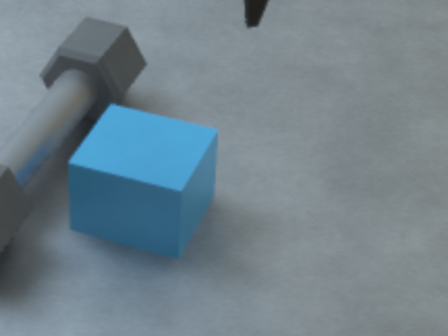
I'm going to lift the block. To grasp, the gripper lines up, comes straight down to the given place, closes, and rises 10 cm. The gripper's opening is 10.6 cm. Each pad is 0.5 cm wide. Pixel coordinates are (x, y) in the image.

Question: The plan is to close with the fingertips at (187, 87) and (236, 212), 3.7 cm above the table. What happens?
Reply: It slips out as the fingers close.
